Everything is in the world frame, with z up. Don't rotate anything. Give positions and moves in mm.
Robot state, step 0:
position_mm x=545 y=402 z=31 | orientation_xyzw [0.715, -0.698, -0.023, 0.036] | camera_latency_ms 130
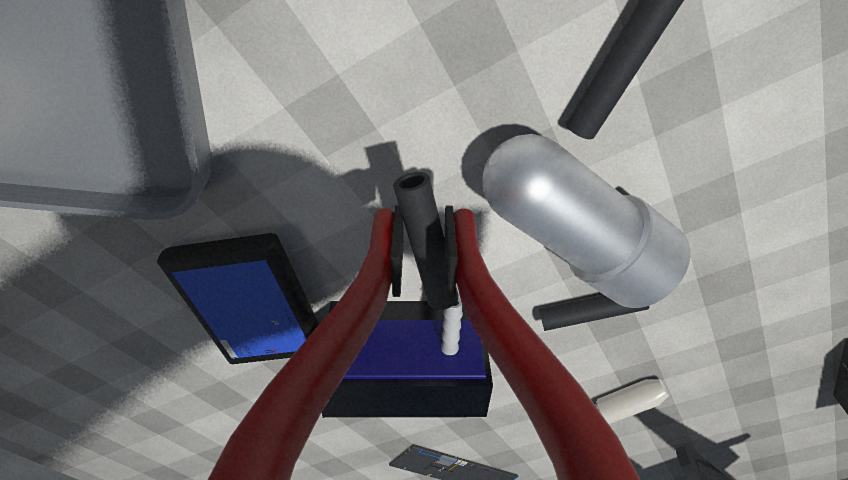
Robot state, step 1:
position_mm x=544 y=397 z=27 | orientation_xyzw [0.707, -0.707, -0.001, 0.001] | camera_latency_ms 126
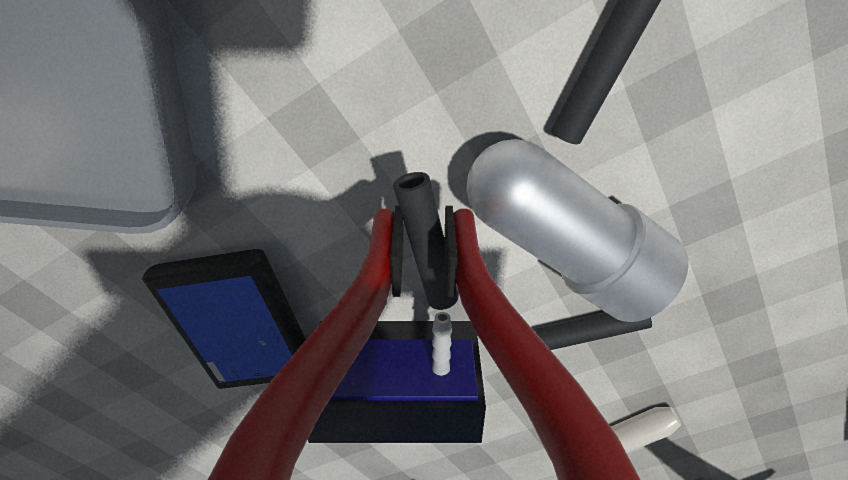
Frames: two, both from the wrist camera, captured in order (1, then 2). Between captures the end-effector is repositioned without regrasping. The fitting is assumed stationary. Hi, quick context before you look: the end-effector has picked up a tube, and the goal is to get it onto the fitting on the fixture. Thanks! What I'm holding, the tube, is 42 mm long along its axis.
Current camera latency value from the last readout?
126 ms
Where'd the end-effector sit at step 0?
x=545 y=402 z=31
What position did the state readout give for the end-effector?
x=544 y=397 z=27
